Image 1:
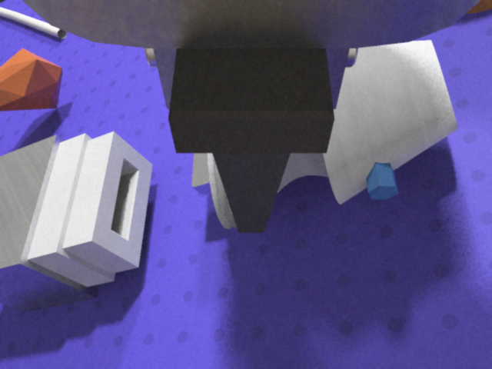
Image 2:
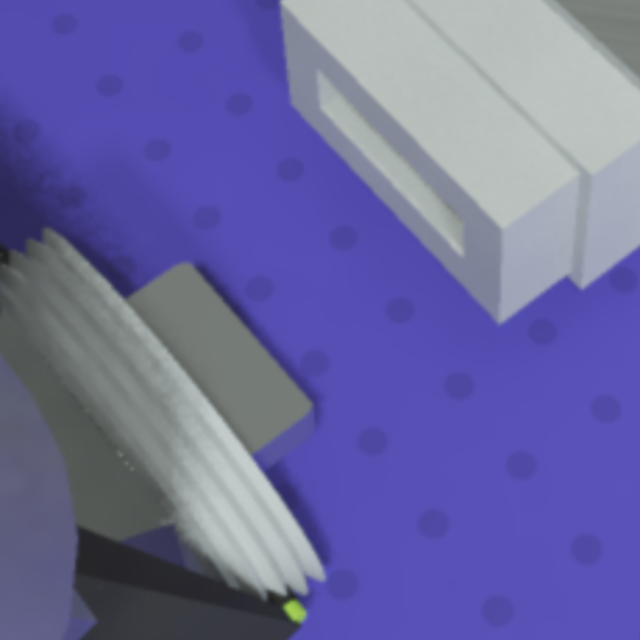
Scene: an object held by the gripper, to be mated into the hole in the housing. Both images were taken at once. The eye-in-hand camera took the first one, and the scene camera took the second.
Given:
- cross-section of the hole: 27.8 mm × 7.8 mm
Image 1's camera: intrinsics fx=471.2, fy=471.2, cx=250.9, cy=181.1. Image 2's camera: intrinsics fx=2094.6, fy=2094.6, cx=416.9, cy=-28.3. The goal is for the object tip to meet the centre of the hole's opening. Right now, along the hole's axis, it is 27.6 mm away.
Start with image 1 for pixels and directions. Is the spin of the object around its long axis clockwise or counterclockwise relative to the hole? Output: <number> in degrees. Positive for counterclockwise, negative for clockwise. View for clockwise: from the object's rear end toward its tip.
1
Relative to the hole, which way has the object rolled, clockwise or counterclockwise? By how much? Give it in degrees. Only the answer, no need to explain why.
1 degree counterclockwise
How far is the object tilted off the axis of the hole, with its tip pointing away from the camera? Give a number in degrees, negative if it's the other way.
0
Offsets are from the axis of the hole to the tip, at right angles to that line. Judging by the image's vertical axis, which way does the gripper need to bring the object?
Down
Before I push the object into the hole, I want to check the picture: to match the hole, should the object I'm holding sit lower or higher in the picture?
lower
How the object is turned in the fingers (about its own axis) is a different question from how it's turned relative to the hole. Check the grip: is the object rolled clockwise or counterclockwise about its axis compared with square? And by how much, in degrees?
0 degrees
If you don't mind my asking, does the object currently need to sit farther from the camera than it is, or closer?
closer
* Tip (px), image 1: [197, 159]
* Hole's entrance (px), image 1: [125, 198]
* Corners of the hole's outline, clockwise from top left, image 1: [124, 159], [138, 170], [127, 238], [112, 229]
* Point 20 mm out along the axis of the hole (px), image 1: [174, 183]
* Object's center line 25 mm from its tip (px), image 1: [265, 138]
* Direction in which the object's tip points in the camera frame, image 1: [-0.89, 0.25, 0.37]
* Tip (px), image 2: [251, 342]
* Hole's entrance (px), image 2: [389, 162]
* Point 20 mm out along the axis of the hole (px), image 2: [259, 251]
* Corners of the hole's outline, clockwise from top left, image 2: [319, 73], [460, 220], [460, 253], [322, 108]
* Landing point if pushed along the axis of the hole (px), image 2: [432, 214]
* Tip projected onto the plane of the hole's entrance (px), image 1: [132, 179]
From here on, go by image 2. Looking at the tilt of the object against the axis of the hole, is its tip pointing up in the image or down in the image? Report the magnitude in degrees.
0 degrees
